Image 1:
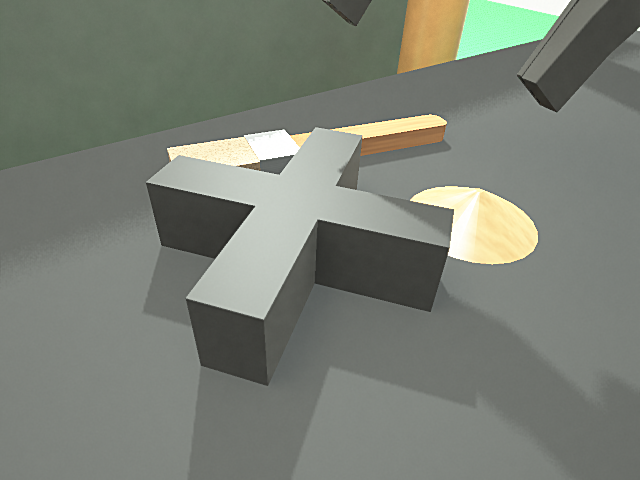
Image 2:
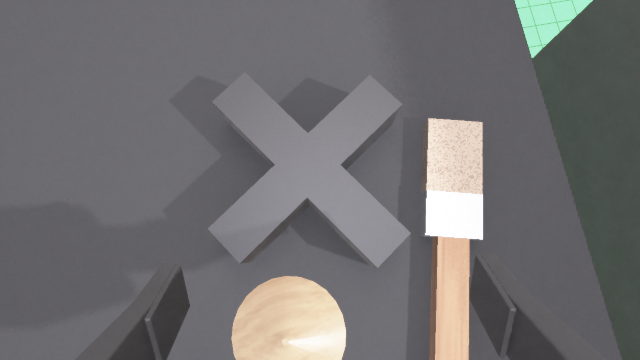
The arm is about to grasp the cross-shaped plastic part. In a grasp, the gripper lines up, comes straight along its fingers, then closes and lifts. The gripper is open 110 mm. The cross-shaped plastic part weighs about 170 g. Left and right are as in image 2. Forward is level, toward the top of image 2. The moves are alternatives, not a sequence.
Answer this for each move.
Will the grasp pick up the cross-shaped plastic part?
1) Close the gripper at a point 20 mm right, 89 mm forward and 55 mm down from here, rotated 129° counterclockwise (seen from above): Yes
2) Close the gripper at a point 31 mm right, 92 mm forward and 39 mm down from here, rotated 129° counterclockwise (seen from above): No
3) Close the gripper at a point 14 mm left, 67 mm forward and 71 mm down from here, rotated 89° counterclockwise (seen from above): Yes
